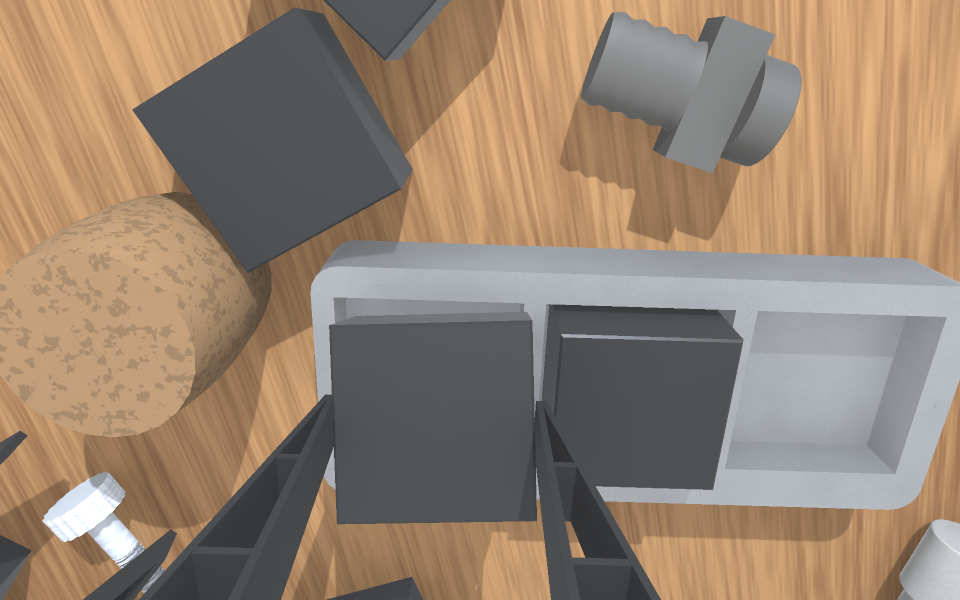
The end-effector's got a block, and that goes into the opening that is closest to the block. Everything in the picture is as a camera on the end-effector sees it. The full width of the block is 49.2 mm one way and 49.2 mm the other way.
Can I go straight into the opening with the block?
No. Tilt the block's rear end 4° to the right and 18° away from the viewer, pivoting on its leading end. Roll it 4° clockwise, as seen from its rear end. Shift the block 5.0 mm to the left. Then slide it straight in.

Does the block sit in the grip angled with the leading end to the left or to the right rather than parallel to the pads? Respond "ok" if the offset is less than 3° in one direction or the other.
ok

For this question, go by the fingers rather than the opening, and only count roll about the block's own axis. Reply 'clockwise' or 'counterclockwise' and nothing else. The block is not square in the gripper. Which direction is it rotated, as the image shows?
counterclockwise

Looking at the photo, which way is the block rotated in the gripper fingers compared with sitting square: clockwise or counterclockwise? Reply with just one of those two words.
counterclockwise

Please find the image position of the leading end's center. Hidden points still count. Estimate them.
x=443, y=398

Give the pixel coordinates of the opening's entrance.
x=428, y=384

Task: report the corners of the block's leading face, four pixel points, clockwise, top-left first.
x=358, y=318, x=524, y=313, x=528, y=477, x=364, y=480

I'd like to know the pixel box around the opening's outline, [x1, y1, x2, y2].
[333, 297, 524, 462]

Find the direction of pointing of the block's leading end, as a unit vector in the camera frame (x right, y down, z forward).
[0.03, -0.05, 1.00]

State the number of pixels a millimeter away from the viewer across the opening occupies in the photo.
2.9

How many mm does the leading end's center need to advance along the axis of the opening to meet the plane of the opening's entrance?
8.1 mm

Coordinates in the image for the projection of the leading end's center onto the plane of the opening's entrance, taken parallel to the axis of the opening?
x=445, y=384

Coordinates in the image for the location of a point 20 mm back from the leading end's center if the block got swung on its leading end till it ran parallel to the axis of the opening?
x=439, y=437

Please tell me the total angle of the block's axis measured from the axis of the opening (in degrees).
19
